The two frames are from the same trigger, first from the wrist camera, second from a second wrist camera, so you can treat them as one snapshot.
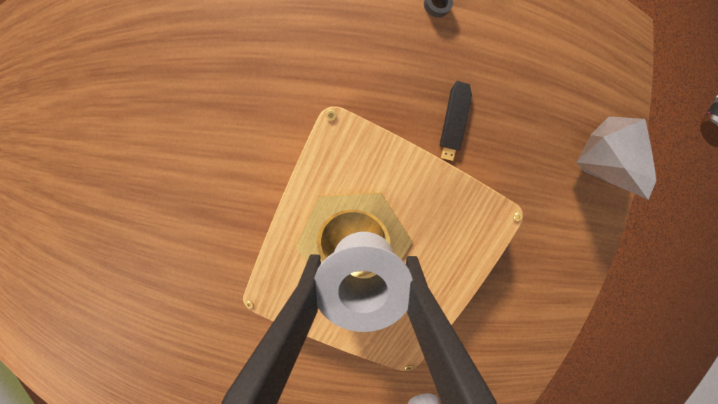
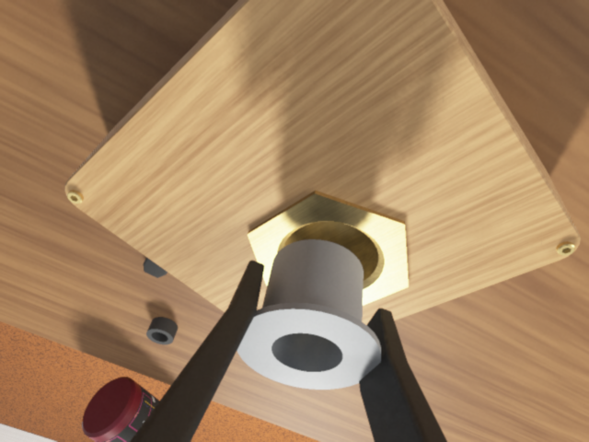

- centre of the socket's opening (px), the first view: (353, 244)
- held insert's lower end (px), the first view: (363, 260)
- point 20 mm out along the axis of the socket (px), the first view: (351, 262)
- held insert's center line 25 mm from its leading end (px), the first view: (363, 286)
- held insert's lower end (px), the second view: (317, 272)
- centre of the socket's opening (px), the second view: (329, 261)
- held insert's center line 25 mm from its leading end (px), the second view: (308, 338)
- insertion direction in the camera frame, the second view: [0.12, -0.66, 0.74]
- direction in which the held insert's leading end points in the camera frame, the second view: [0.12, -0.66, 0.74]
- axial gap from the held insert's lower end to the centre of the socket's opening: 10 mm
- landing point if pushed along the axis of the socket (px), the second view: (320, 249)
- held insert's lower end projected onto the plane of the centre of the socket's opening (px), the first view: (363, 251)
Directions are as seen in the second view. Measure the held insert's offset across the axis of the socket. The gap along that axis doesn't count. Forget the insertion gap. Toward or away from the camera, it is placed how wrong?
Too much toward the camera
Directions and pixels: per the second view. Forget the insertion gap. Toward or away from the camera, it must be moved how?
Away from the camera
